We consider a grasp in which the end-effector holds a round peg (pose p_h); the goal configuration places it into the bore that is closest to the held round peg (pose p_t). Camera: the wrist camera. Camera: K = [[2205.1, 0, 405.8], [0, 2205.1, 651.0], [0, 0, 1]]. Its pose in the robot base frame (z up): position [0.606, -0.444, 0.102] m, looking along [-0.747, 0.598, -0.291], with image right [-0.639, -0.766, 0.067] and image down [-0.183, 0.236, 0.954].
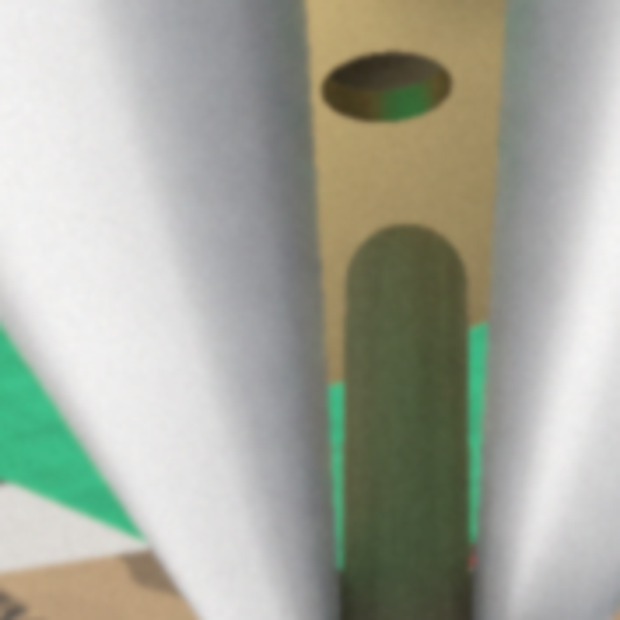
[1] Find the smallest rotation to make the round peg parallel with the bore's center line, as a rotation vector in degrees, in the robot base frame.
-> [-2, -8, 0]
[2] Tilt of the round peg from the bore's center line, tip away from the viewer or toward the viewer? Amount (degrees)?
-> 8° away
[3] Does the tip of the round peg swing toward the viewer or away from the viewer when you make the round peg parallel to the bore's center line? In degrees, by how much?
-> 8° toward
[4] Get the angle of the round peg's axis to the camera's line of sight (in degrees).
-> 55
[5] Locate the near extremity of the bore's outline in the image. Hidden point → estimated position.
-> (383, 51)
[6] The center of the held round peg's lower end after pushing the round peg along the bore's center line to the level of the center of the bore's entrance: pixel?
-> (395, 95)
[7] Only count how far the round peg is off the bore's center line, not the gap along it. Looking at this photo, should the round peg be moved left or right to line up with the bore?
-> It should be moved left.
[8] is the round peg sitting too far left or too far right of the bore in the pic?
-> too far right
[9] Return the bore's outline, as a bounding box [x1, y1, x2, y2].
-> [320, 51, 452, 122]
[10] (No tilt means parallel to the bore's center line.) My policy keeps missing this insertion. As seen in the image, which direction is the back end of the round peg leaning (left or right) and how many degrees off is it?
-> Left, 4 degrees
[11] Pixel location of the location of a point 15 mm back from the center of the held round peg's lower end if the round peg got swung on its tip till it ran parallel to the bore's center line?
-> (421, 436)
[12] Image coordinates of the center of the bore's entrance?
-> (386, 88)
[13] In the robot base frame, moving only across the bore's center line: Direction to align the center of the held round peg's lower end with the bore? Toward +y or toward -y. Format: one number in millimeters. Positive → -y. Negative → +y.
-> 0.2
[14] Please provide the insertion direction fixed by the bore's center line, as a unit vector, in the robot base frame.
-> [0.00, 0.00, -1.00]
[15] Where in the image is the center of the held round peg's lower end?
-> (406, 235)
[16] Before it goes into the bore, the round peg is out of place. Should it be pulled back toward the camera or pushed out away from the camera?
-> Pulled back
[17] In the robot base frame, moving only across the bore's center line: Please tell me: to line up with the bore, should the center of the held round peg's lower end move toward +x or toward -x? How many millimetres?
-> 1.2 mm +x
